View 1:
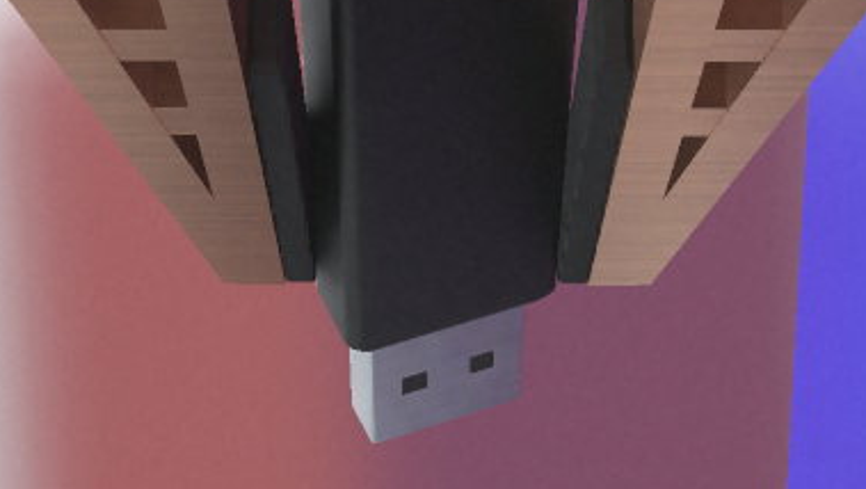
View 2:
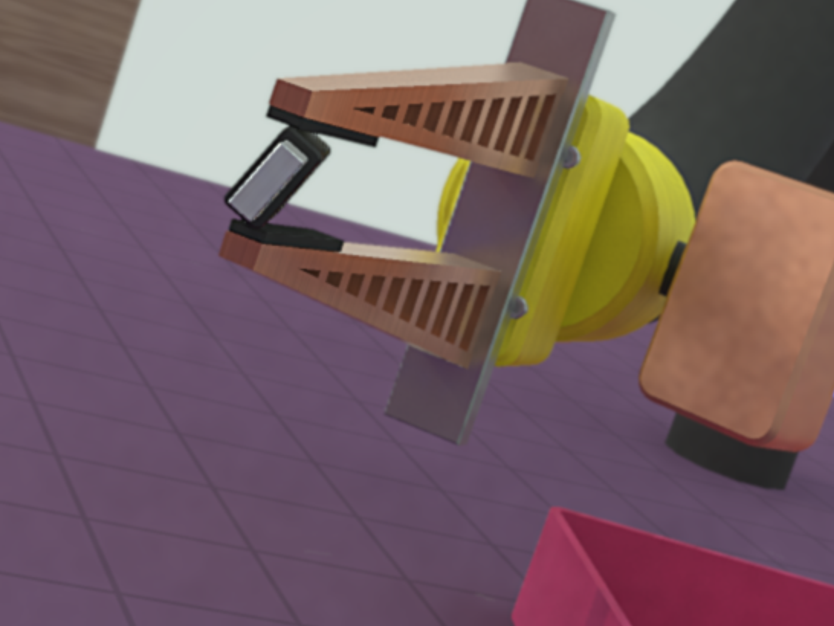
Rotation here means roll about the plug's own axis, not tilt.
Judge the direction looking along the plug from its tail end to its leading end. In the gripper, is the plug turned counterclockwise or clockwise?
counterclockwise
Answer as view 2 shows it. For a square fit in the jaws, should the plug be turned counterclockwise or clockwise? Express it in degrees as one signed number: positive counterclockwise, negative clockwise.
23
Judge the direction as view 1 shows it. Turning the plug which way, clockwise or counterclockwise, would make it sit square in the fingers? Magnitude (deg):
23 deg clockwise
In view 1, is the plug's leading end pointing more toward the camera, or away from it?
away
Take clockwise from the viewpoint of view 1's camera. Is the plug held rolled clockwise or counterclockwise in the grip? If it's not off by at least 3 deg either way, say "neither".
counterclockwise
